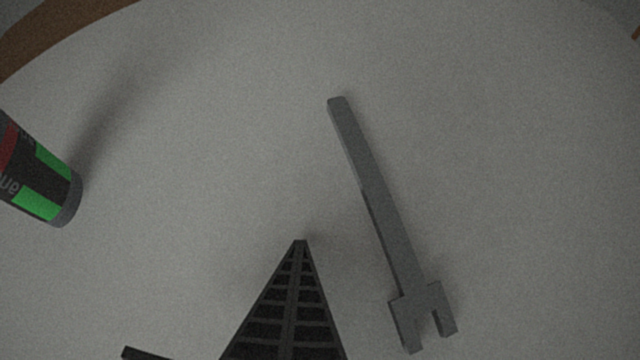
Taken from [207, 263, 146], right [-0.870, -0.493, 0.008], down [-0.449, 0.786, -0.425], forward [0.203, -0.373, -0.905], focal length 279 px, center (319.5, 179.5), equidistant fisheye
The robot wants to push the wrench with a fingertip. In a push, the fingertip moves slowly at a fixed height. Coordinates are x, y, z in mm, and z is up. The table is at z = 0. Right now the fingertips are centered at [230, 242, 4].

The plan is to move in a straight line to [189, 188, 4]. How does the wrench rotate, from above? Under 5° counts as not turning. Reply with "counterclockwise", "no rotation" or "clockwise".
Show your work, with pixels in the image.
The push goes from [300, 244] to [411, 196].
In the image, it goes mostly right.
The center of mass is at [386, 219].
The push's line passes above the center of mass.
Pushing right, above the center of mass, turns it clockwise.
Answer: clockwise

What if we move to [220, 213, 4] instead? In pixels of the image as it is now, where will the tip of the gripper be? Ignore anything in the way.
[344, 207]
